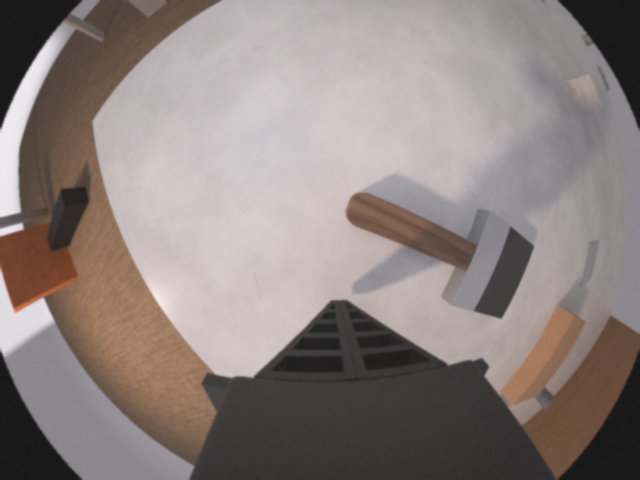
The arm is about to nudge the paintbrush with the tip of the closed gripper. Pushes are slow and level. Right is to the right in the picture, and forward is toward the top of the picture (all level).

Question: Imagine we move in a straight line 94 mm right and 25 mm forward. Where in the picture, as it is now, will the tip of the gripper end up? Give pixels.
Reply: [476, 261]

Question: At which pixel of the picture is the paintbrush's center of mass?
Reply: [476, 260]

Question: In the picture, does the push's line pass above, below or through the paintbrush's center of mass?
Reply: Through it

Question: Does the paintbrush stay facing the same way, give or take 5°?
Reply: Yes

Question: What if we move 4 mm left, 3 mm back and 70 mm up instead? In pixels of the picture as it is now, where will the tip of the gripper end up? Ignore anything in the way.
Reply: [339, 413]

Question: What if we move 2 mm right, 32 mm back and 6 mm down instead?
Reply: [339, 340]

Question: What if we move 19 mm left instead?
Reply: [306, 305]

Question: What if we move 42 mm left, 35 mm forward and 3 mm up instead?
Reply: [261, 248]
